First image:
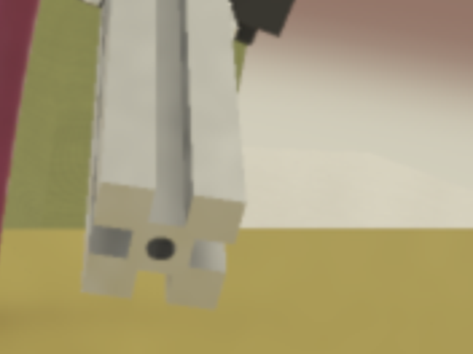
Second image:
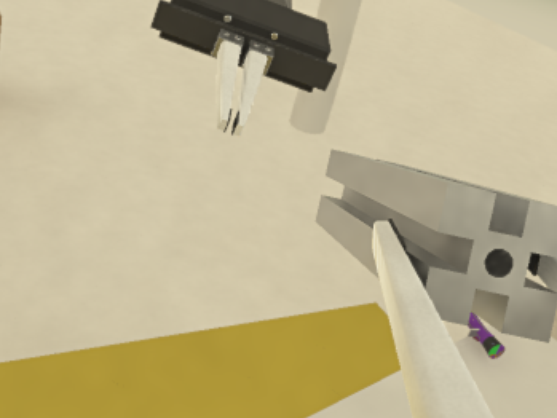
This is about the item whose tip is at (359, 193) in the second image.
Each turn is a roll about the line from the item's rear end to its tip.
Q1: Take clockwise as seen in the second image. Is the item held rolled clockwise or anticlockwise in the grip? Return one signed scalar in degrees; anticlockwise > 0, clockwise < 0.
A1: -11.4
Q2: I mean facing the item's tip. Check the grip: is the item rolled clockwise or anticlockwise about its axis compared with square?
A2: Anticlockwise
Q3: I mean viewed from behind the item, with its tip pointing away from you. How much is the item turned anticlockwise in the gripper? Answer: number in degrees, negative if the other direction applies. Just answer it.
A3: -11.4
